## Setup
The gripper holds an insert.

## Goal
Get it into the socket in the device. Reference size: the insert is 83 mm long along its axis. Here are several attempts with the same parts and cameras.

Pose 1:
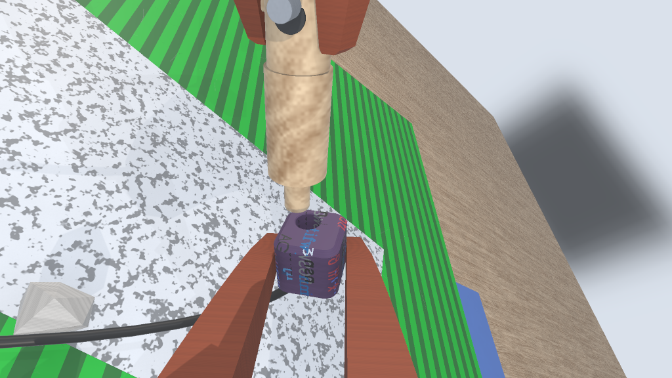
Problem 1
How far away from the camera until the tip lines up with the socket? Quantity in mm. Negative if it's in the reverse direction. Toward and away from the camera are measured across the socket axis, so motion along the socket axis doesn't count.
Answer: 10.8
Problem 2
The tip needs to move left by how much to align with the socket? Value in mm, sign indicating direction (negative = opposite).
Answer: -4.3
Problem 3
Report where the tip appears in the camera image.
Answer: (297, 205)
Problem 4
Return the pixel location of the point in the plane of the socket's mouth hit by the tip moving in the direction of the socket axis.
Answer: (298, 237)

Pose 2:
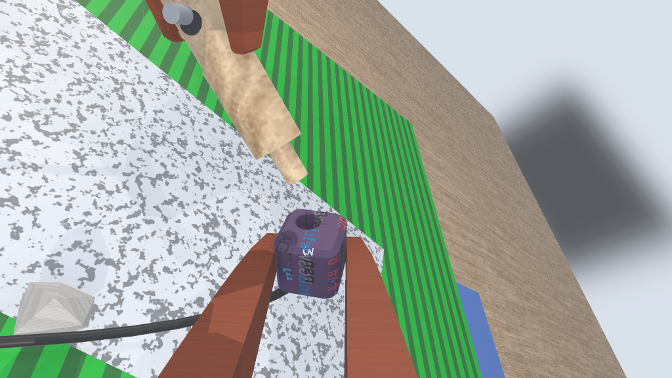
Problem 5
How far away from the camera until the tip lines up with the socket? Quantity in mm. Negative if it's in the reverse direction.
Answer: -3.3
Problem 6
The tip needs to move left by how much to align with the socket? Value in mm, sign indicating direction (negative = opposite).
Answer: -3.7
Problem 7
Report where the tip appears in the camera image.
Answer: (298, 179)
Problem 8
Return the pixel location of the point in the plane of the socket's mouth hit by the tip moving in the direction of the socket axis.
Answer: (299, 216)

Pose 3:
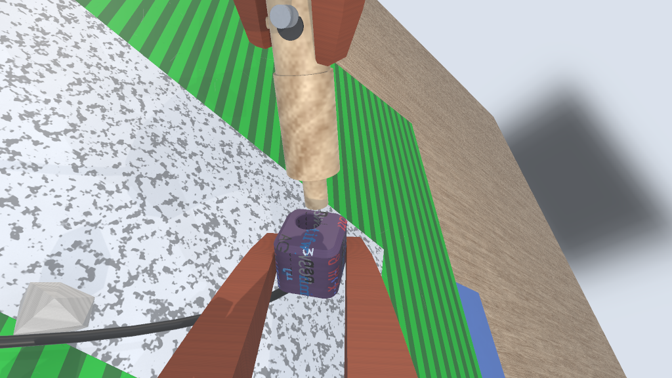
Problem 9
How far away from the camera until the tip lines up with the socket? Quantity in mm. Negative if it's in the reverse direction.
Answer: 3.0
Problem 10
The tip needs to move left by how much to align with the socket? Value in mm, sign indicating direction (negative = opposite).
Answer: 3.9
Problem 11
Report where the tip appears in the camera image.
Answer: (316, 204)
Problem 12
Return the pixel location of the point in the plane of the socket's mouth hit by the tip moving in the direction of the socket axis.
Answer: (317, 224)

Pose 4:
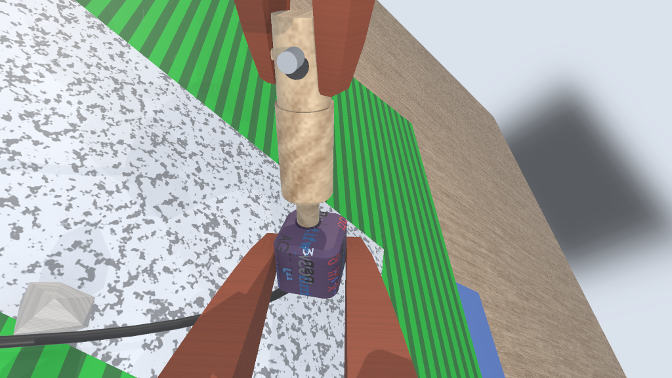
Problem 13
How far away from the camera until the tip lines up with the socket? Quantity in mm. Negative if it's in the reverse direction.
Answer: 0.0
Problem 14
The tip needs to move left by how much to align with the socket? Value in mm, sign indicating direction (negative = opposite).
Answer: 0.0
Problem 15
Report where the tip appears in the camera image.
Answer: (308, 220)
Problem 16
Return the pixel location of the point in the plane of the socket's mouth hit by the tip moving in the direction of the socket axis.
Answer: (308, 221)

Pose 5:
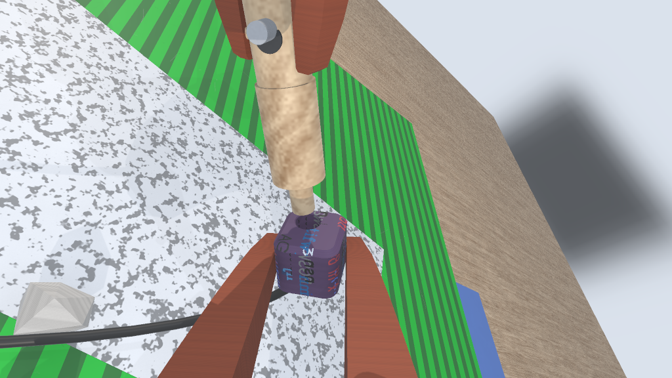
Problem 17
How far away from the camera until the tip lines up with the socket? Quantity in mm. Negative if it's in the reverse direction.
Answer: 2.2
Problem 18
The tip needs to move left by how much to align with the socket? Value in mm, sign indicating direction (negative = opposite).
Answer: -1.7
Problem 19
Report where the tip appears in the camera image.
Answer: (303, 209)
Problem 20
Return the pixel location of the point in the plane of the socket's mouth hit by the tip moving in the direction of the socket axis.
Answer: (304, 224)

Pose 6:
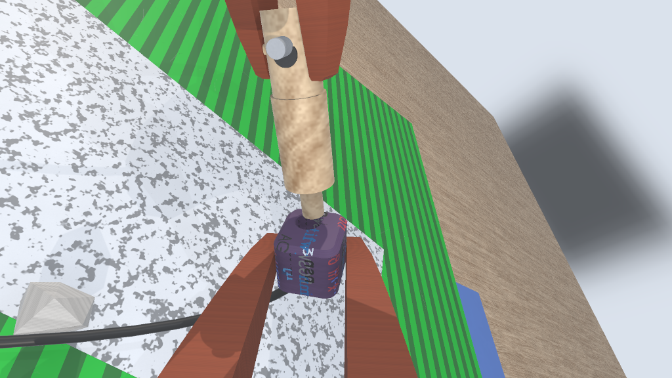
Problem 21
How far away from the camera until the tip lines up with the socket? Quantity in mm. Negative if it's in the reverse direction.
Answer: -3.6
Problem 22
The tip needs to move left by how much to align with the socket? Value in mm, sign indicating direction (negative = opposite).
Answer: 2.5
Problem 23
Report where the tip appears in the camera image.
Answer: (313, 213)
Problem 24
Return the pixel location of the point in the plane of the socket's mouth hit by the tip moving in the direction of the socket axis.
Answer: (313, 216)

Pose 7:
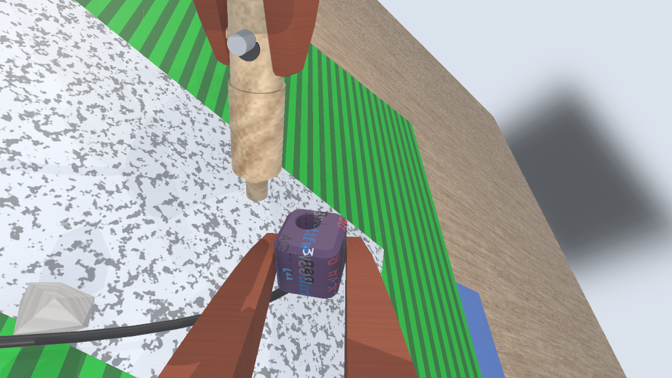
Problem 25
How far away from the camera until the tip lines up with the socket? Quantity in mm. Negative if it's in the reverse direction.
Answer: -17.4
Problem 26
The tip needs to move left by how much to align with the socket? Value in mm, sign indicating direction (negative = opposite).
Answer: -22.0
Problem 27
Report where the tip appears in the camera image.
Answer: (257, 195)
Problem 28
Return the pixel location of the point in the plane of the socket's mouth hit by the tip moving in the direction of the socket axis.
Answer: (258, 202)

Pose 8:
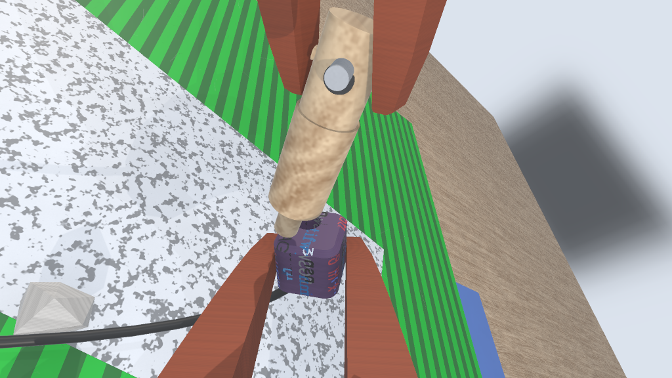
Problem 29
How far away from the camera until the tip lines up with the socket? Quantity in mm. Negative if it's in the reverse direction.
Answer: 11.0
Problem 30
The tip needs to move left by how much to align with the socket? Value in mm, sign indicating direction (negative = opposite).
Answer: -9.6
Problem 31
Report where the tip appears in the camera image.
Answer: (285, 228)
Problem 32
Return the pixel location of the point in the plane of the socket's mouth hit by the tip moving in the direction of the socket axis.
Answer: (286, 238)
